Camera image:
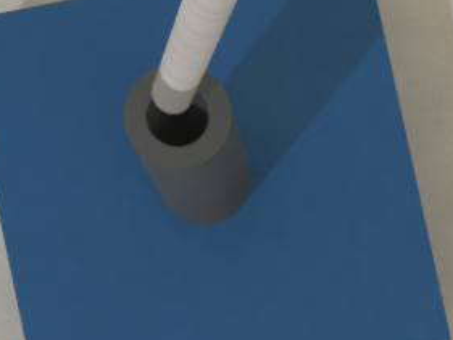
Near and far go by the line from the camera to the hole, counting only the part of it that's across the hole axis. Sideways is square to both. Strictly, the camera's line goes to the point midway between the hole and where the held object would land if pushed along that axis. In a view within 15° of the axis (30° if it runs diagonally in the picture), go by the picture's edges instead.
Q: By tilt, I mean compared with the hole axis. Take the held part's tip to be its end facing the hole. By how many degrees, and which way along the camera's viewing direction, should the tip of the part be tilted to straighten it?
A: 8° toward the camera
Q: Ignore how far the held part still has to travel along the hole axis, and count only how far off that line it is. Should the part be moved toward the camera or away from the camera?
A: toward the camera
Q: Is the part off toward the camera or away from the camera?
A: away from the camera
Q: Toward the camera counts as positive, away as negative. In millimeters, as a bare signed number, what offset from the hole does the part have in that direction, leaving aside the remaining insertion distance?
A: -2.2
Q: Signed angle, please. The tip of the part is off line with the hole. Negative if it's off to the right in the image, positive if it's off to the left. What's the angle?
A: 14°
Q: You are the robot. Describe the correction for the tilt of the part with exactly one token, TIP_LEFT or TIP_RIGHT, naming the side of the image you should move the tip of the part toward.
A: TIP_RIGHT
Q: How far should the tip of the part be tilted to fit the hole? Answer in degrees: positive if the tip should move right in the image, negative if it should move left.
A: +14°
